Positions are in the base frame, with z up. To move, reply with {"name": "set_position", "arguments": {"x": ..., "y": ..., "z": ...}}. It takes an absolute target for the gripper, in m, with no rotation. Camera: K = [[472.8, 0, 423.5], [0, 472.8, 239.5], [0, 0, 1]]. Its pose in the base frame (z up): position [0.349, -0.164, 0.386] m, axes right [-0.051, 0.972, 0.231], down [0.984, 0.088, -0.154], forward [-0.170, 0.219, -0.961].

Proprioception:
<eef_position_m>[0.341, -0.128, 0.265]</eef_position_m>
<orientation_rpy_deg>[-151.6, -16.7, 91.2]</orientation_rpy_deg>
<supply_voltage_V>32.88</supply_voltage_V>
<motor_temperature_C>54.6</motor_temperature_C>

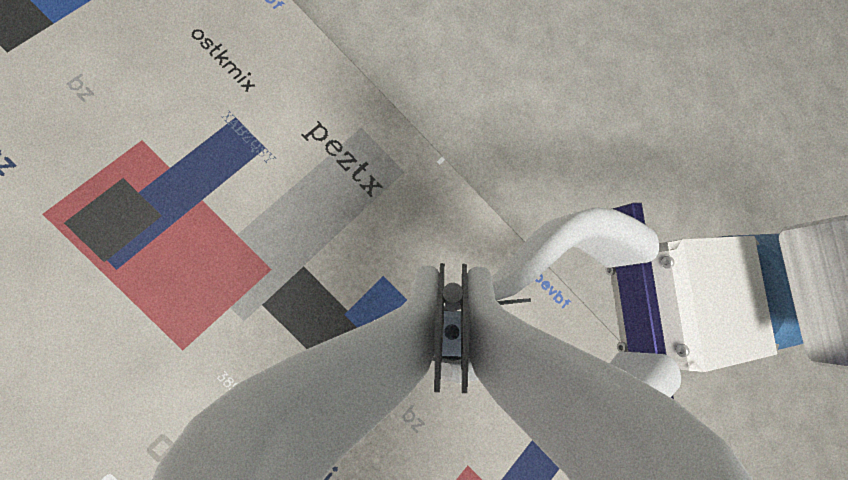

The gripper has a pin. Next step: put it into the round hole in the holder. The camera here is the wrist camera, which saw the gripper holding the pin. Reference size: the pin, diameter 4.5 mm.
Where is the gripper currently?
[0.341, -0.128, 0.265]
